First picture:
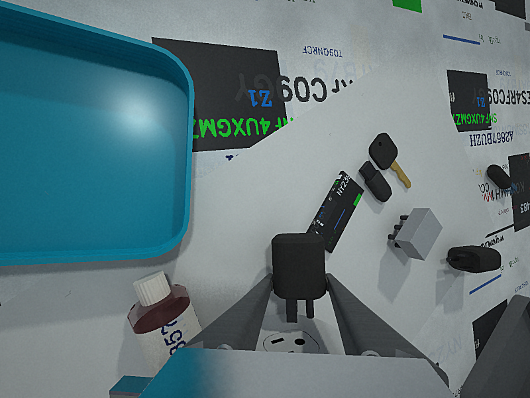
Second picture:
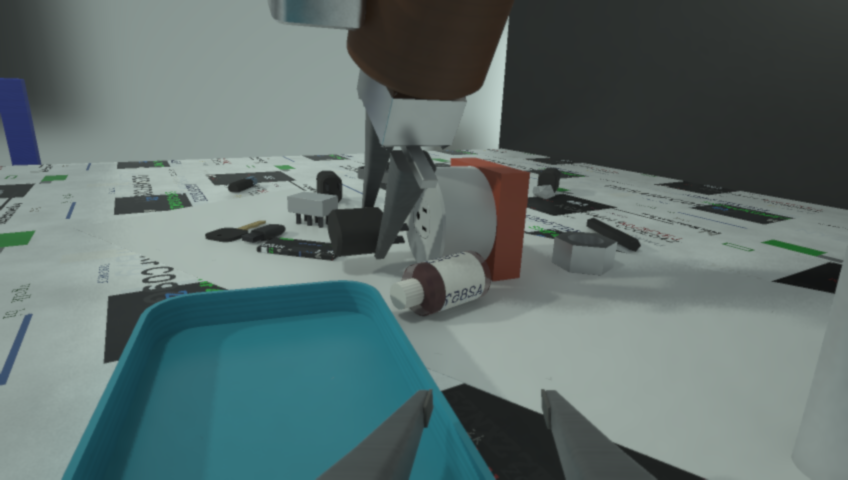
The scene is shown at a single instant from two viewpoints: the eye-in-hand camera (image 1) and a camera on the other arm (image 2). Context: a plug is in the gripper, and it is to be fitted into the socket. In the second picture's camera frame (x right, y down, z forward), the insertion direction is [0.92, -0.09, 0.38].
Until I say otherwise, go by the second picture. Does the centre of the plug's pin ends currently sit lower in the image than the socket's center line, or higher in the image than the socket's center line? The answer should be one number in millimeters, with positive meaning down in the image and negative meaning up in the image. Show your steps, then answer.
Leading end at (403, 227), socket at (421, 217)
Gap along the axis ≈ 8.0 mm
Pushed straight in, it lands at (414, 226)
Its miss has a component of 8.6 px down in the image
Scale that way ≈ 1.44 px/mm
Offset = 8.6 / 1.44 = 6.0 mm
=> 6.0

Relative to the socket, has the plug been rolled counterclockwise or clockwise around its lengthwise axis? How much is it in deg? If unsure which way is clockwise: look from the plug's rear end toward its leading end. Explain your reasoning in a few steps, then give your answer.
Across its leading end, its midline runs from (400, 219) to (407, 236)
Matched to the socket, that would run from (399, 224) to (408, 230)
So it's rolled about 31° clockwise
=> Clockwise, 31°

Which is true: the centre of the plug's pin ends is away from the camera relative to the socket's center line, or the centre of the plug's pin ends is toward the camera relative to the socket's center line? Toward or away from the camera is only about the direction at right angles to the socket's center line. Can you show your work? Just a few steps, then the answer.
The second picture: leading end at (403, 227), socket at (421, 217)
The first picture: leading end at (300, 316), socket at (290, 344)
Let g be the gap along the axis, d the offset away from the second picture's camera, and s the offset downward in the second picture
s ≈ 6.0 mm
In the second picture it looks 13.1 mm out along the axis: 0.92 g + 0.38 d = 13.1
In the first picture it looks 6.8 mm across the axis (right is positive): 0.73 d - 0.69 s = 6.8
Solving: g = 8.0 mm, d = 15.0 mm
=> Away

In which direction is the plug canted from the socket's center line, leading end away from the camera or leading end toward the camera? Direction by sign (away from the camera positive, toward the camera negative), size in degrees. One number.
1

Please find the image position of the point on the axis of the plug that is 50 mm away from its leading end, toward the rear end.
(333, 233)

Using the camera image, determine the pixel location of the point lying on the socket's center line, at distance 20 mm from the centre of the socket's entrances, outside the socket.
(393, 219)

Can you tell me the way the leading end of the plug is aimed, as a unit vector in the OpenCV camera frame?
[0.91, -0.08, 0.40]

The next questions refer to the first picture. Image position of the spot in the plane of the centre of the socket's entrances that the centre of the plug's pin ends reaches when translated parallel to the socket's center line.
(301, 329)

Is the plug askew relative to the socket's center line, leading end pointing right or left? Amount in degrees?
Right, 1°

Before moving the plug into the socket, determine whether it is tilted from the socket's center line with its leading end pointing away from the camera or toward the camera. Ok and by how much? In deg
Away, 1°
